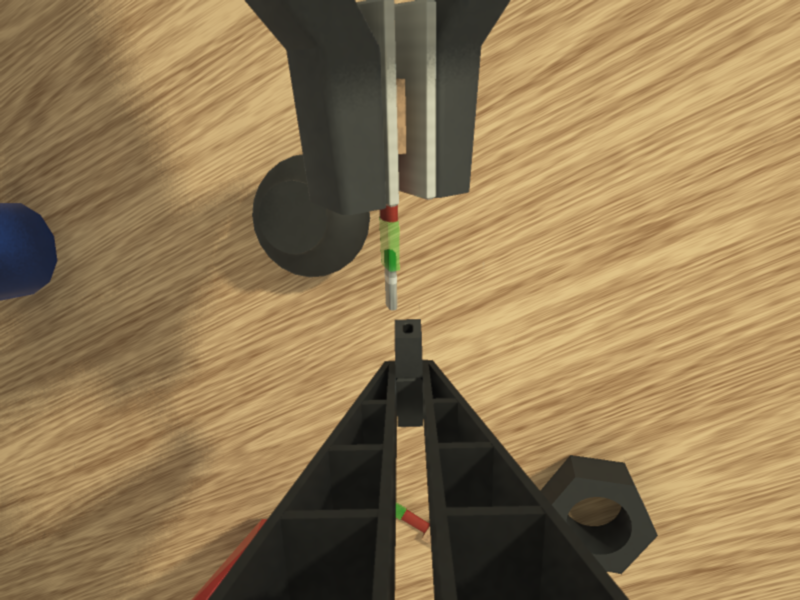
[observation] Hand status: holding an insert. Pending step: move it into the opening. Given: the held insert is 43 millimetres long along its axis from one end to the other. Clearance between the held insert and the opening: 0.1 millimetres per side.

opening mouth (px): [407, 328]
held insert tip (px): [391, 306]
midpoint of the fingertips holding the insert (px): [391, 195]
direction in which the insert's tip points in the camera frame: [0.02, 0.91, 0.40]
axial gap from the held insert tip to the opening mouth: 5.0 mm
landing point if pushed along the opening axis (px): [392, 327]
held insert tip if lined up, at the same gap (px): [407, 307]
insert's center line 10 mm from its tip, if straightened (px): [389, 262]
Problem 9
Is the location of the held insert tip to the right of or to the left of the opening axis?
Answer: left
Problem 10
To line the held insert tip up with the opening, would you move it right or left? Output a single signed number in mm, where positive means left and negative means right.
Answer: -3.2
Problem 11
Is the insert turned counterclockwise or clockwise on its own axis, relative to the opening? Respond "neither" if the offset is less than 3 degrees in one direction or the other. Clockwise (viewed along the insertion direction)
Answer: counterclockwise
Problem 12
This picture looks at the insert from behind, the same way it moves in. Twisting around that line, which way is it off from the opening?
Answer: Counterclockwise.
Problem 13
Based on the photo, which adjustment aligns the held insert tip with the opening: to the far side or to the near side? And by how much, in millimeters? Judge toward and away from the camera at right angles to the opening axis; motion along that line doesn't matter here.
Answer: 0.5 mm to the near side
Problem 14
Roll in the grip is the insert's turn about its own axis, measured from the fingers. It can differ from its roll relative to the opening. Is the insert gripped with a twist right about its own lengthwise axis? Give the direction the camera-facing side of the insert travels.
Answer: no
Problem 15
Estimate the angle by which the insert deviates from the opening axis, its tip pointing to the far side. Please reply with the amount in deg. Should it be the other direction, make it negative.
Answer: -4
